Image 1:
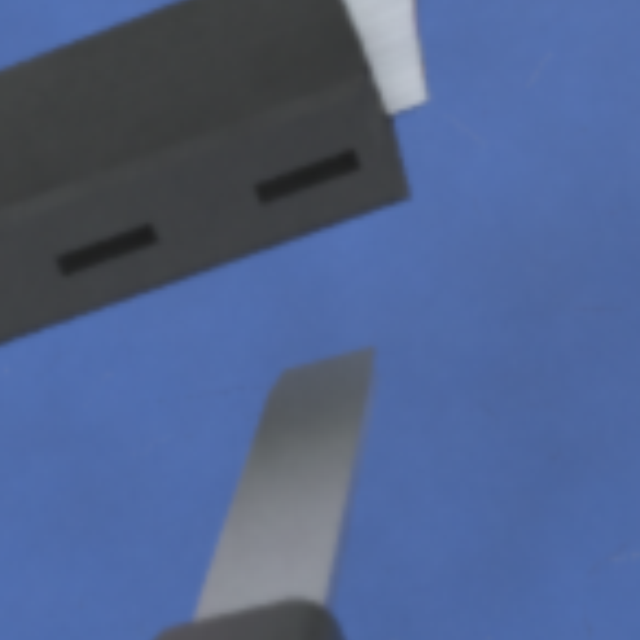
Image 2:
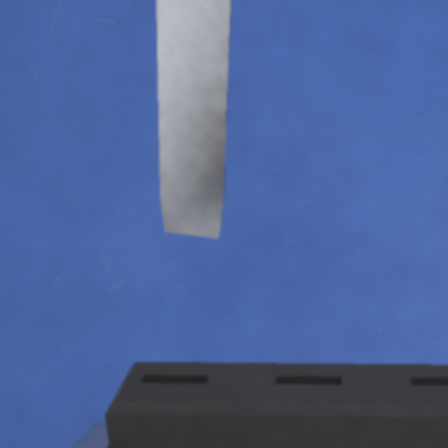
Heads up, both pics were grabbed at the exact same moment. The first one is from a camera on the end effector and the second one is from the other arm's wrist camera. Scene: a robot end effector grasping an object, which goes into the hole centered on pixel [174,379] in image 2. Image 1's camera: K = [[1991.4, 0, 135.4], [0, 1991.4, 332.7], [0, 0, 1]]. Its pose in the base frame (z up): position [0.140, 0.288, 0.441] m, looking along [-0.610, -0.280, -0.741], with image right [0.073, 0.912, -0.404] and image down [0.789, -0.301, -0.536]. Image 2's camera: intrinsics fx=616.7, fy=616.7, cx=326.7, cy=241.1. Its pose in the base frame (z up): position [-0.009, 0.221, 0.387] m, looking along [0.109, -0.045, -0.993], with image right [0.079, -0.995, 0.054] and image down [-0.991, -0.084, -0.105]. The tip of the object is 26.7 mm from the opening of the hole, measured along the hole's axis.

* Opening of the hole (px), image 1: (307, 177)
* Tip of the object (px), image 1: (329, 361)
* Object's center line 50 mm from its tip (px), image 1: (277, 557)
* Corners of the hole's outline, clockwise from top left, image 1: (252, 185), (354, 148), (362, 168), (261, 205)
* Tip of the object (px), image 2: (192, 234)
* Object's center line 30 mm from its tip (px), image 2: (193, 89)
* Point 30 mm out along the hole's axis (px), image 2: (161, 239)
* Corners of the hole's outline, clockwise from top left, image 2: (143, 374), (209, 375), (206, 383), (139, 383)
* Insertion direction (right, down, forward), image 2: [-0.01, 0.94, 0.35]
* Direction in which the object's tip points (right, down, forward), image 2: [-0.11, 0.87, 0.47]
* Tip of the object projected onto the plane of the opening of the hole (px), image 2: (200, 348)
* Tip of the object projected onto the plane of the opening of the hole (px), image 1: (319, 267)

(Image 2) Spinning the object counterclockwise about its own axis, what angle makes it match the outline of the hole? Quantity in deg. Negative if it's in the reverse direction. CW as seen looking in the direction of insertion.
2

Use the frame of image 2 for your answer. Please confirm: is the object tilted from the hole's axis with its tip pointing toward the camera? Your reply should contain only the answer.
No

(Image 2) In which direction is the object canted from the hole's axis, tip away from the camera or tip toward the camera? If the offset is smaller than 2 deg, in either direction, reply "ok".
Away

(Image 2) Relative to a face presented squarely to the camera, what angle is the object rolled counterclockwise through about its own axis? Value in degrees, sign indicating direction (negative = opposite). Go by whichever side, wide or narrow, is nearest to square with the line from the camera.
-13

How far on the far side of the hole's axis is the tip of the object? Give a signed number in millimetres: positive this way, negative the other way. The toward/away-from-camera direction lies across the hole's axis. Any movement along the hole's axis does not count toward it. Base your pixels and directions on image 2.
11

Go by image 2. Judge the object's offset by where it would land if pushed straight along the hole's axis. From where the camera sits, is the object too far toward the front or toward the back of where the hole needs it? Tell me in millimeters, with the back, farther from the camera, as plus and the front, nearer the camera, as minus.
+11 mm

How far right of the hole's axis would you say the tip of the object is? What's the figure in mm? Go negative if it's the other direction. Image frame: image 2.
6

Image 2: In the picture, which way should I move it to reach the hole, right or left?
left

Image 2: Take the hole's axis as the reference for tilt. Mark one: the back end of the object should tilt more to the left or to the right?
left

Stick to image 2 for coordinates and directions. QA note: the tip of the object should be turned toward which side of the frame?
Right
